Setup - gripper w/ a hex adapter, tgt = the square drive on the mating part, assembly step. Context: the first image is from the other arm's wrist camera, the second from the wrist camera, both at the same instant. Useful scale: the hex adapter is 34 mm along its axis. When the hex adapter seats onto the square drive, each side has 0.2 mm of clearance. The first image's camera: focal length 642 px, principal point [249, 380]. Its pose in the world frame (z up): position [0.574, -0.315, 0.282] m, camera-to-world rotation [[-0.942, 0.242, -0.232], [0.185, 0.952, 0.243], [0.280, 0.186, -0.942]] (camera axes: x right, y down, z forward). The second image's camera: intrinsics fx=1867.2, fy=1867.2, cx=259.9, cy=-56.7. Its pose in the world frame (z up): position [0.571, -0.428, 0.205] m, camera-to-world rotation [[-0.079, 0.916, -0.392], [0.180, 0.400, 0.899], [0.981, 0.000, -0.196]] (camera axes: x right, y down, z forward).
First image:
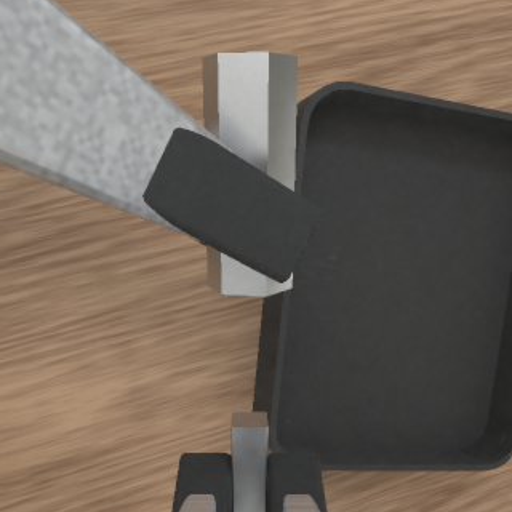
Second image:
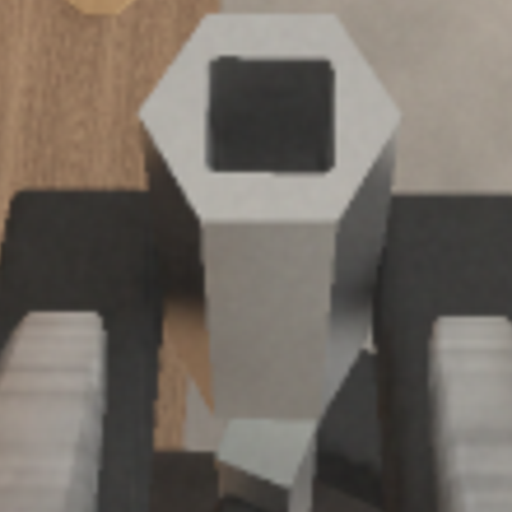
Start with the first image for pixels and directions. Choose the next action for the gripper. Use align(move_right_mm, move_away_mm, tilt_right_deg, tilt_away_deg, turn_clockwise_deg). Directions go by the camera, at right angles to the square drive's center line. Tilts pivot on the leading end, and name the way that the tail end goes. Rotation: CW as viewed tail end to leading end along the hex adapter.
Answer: align(0.0, -0.1, 0, 0, 22)
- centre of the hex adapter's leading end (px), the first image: [249, 288]
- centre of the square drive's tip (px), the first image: [249, 419]
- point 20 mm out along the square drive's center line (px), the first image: [249, 308]
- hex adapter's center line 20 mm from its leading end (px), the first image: [249, 158]
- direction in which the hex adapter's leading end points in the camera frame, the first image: [0.00, 0.93, 0.36]
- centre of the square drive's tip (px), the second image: [267, 435]
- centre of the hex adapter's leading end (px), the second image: [267, 334]
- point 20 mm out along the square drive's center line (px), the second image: [268, 351]
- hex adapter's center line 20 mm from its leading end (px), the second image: [269, 217]
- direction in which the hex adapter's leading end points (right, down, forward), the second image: [0.00, 0.52, 0.85]
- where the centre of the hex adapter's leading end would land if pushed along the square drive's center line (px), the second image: [266, 435]
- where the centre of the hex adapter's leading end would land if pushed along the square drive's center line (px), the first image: [249, 419]
